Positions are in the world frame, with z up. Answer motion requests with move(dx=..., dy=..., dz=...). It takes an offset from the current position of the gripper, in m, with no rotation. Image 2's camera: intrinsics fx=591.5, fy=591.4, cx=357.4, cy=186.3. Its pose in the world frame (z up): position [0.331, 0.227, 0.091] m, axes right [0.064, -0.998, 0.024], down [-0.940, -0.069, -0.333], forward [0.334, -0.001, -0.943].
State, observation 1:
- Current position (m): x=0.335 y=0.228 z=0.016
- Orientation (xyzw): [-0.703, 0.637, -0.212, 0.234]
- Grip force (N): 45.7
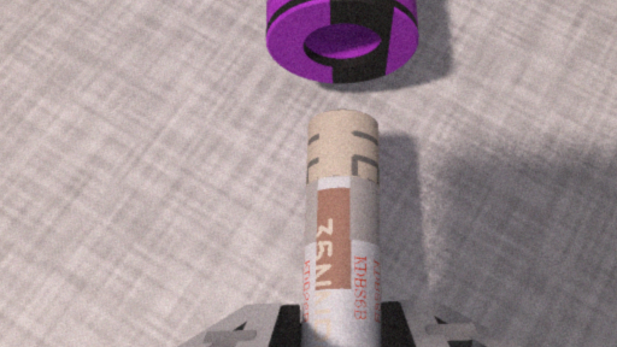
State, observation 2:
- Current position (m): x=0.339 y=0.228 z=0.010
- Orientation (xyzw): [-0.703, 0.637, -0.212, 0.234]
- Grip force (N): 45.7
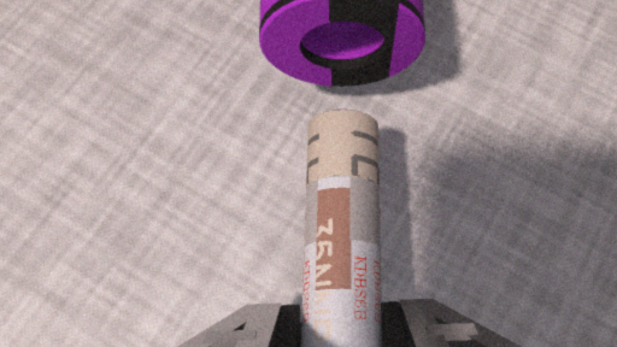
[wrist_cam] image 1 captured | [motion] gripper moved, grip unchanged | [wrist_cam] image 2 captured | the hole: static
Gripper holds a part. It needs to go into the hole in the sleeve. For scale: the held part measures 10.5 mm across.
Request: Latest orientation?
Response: [-0.703, 0.637, -0.212, 0.234]
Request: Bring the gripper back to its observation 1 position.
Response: move(dx=-0.004, dy=0.000, dz=0.006)
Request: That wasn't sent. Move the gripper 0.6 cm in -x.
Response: move(dx=-0.006, dy=0.000, dz=0.000)
